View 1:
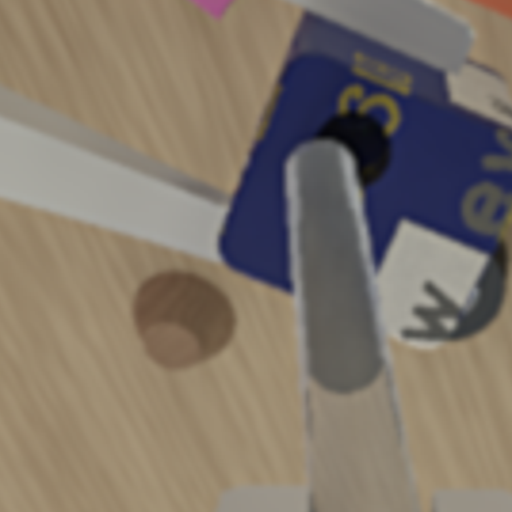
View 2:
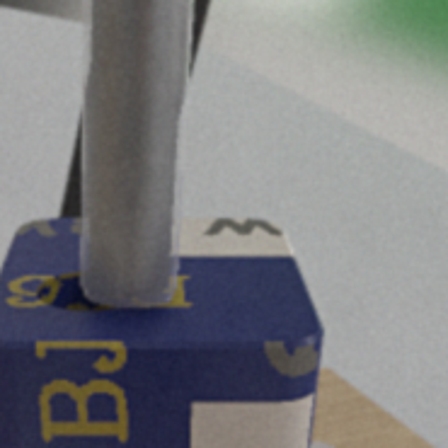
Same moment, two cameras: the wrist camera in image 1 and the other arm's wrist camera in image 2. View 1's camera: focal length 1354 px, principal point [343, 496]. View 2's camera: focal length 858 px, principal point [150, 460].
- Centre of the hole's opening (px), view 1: [352, 150]
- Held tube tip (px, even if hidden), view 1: [320, 170]
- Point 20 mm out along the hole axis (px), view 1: [348, 194]
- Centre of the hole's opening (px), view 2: [89, 290]
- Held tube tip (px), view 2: [128, 295]
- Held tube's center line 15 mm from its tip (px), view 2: [134, 125]
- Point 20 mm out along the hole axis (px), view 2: [79, 66]
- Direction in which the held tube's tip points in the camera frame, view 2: [-0.04, 0.89, 0.45]
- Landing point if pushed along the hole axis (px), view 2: [128, 301]
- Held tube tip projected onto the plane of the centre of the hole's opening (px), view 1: [320, 169]
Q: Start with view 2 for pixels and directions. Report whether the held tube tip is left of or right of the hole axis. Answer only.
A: Right
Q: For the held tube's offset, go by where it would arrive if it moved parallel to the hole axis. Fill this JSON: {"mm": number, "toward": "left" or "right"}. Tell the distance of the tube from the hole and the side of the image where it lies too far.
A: {"mm": 4, "toward": "right"}
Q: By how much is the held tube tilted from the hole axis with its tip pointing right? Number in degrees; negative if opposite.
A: -3
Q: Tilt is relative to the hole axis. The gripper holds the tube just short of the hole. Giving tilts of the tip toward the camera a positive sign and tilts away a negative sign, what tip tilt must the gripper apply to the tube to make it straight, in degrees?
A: -6°
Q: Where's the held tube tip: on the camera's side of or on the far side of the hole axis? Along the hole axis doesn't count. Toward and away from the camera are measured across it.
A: Camera's side
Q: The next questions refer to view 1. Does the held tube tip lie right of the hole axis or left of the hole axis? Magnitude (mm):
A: 4 mm left
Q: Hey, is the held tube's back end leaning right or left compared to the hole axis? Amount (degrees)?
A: 5° right
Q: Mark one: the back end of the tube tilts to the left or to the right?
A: right
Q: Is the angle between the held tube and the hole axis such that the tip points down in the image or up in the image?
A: Up
